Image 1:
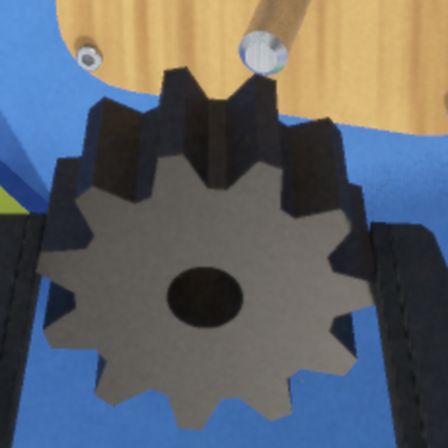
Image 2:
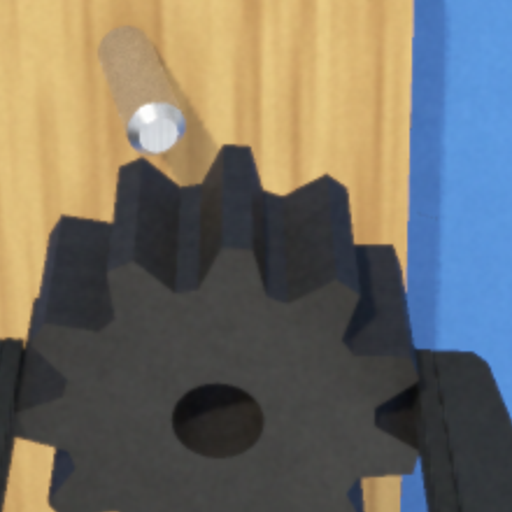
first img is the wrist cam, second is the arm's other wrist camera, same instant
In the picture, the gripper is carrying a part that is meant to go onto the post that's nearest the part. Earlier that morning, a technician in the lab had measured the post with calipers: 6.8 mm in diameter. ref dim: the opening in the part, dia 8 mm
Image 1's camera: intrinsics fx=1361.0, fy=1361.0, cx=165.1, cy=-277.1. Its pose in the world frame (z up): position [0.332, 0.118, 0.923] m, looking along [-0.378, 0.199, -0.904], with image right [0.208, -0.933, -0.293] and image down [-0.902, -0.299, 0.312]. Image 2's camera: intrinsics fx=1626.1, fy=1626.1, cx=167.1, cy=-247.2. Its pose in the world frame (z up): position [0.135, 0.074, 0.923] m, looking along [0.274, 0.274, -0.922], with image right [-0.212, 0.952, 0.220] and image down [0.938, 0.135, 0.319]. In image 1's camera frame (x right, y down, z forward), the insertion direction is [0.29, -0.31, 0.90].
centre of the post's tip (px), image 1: [260, 58]
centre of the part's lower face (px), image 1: [206, 199]
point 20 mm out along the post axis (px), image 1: [222, 146]
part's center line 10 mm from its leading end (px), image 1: [205, 260]
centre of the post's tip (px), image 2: [158, 135]
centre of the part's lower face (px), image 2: [219, 304]
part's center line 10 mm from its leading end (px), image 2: [218, 377]
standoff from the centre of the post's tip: 30.0 mm
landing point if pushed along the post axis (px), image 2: [152, 136]
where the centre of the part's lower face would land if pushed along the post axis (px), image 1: [265, 58]

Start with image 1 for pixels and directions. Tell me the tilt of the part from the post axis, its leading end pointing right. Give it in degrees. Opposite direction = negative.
-14

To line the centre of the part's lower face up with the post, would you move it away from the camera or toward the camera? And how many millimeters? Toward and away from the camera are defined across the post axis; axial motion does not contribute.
away, 0.2 mm

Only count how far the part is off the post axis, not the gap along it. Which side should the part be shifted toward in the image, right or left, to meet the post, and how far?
Left, 0.6 mm

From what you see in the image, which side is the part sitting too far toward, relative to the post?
The right
